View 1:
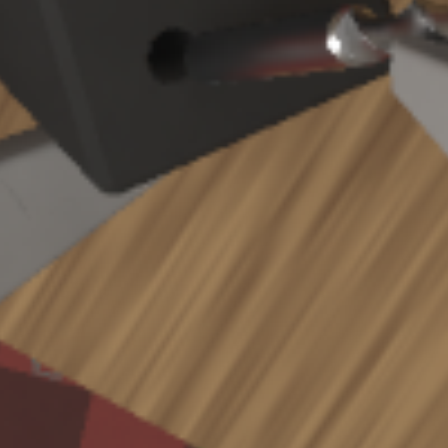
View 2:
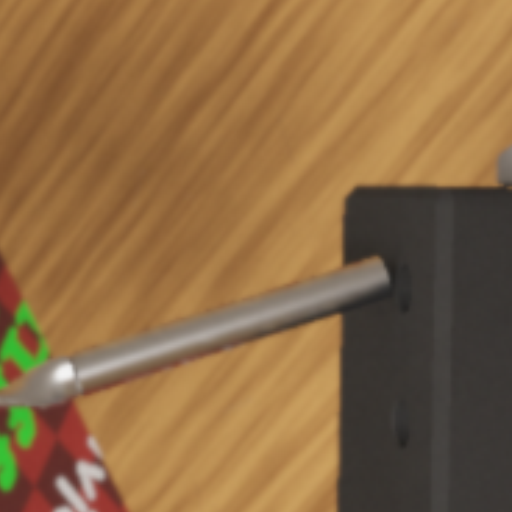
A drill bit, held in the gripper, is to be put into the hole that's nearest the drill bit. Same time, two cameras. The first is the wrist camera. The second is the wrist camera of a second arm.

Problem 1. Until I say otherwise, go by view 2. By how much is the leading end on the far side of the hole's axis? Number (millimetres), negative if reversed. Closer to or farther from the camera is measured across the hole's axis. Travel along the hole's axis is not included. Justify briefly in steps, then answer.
View 2: leading end at (387, 275), hole at (402, 287)
View 1: leading end at (206, 58), hole at (174, 55)
Let g be the gap along the axis, d the offset away from view 2's camera, and s the offset downward in view 2
s ≈ -1.1 mm
In view 2 it looks 1.4 mm out along the axis: 0.94 g + 0.35 d = 1.4
In view 1 it looks -1.4 mm across the axis (down is positive): -0.89 d - 0.46 s = -1.4
Solving: g = 0.7 mm, d = 2.1 mm
Answer: +2.1
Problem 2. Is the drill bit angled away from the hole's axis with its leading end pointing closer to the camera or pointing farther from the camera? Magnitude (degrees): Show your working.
If it were straight, the drill bit would be seen about 70° from end-on
It's seen about 78° from end-on
Its tail end leans 78 - 70 = 8° farther from the camera, so its leading end points closer to the camera
Answer: 8° closer
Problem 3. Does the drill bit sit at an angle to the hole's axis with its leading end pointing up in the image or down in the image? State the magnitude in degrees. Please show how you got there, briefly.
Leading end at (387, 275)
30 mm back along its center line: (65, 378)
If it were straight, that would be at (54, 276)
The difference has a component of 104.2 px down in the image
At about 11.8 px/mm, that's 104.2 / 11.8 = 8.8 mm
Its tail end leans asin(8.8 / 30) = 17° that way, so its leading end points up in the image
Answer: 17° up
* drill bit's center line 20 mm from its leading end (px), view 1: (305, 43)
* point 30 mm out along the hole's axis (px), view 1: (328, 182)
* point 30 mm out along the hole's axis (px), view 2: (65, 289)
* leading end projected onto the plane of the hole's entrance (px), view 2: (394, 275)
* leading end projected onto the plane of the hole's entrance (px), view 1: (203, 56)
